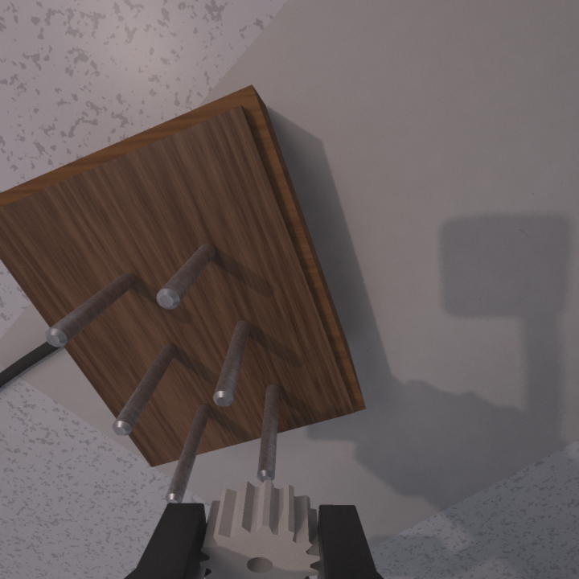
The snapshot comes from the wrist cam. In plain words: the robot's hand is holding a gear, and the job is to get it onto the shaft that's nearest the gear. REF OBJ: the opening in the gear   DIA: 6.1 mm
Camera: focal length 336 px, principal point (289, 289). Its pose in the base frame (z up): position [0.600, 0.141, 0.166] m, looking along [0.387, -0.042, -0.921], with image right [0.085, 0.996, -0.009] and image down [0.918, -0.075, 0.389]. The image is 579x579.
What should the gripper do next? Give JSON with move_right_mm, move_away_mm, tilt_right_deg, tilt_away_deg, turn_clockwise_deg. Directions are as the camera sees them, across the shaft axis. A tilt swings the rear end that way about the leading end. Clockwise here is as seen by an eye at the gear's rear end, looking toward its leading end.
{"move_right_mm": -0.2, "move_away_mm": -0.1, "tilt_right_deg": 0, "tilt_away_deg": 0, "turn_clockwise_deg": 0}
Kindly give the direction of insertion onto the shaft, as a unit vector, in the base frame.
[0.00, 0.00, -1.00]
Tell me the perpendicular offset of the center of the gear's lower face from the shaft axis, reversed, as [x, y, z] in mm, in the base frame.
[-0.1, -0.1, 0.0]
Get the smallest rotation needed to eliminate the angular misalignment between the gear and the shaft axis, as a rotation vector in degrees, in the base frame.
[0, 0, 0]
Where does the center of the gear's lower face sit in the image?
(263, 517)
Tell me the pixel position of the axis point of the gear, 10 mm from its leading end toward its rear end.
(260, 561)
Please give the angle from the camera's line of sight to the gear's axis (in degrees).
57
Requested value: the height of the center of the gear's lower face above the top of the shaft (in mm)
10.8
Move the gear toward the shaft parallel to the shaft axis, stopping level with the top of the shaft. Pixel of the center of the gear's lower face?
(266, 479)
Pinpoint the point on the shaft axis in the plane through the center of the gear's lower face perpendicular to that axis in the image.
(262, 517)
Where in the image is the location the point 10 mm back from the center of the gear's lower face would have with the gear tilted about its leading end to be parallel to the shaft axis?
(259, 561)
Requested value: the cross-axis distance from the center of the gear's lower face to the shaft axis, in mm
0.2
